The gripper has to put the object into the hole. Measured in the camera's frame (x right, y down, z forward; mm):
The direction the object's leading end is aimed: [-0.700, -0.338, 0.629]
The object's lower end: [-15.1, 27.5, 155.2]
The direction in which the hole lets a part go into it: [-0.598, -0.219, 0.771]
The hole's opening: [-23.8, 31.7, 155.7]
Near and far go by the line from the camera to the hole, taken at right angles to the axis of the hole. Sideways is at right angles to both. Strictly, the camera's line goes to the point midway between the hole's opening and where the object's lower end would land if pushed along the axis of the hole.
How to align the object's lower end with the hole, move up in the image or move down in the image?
down
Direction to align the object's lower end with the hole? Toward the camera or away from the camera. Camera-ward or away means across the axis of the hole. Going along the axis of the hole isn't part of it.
toward
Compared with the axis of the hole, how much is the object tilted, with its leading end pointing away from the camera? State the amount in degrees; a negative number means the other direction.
-12.1
